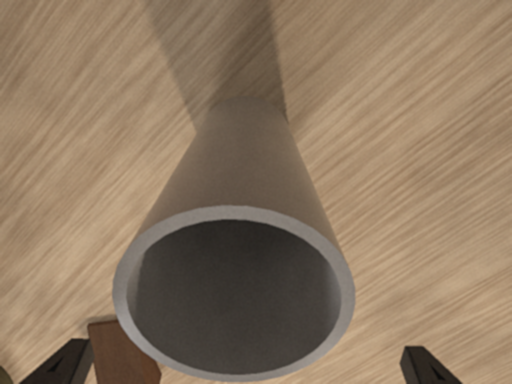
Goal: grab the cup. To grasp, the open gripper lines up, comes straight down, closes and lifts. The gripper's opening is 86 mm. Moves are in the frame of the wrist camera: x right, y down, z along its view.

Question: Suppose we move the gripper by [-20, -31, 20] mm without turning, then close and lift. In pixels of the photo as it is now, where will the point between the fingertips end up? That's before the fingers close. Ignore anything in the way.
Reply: [187, 231]

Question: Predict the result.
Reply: A finger hits the cup on the way in.
